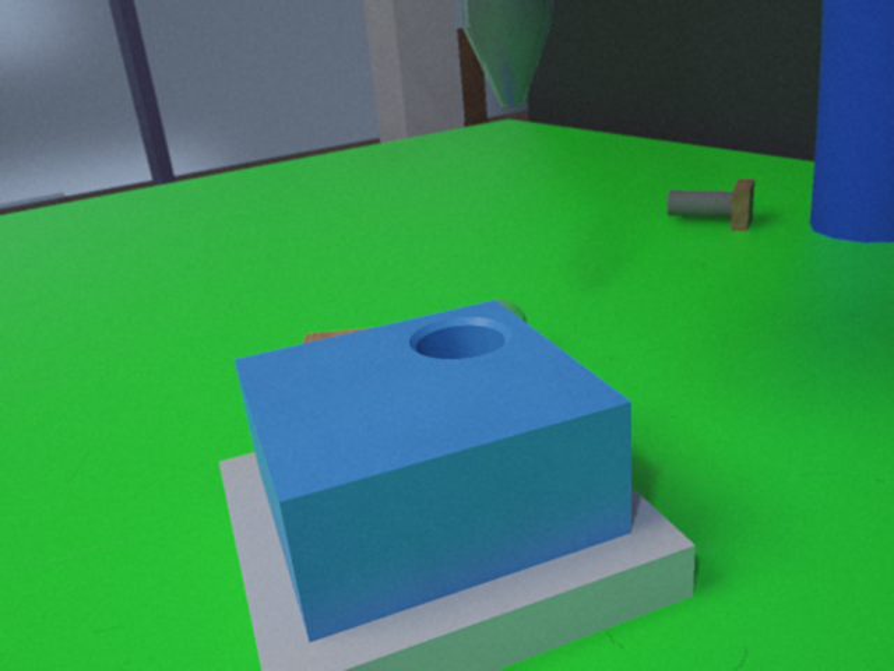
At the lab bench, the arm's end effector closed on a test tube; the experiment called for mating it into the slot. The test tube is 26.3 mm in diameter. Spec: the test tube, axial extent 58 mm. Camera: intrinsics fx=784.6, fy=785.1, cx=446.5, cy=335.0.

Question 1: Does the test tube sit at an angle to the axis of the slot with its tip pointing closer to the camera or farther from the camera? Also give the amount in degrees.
0.0°
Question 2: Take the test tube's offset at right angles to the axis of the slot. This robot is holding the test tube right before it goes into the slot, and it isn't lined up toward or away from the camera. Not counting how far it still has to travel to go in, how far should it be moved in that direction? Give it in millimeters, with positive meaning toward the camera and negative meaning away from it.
+21.9 mm
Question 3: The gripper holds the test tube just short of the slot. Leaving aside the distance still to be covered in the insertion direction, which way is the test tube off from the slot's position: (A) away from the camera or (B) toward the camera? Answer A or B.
A
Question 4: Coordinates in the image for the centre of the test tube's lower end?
(512, 106)
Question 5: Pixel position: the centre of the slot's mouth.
(460, 337)
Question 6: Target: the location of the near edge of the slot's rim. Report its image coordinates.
(459, 356)
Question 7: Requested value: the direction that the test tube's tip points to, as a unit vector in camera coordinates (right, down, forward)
[0.09, 0.91, 0.40]
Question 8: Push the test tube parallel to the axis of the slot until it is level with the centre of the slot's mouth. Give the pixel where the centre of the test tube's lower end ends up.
(524, 305)
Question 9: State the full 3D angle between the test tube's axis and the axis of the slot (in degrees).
0.0°
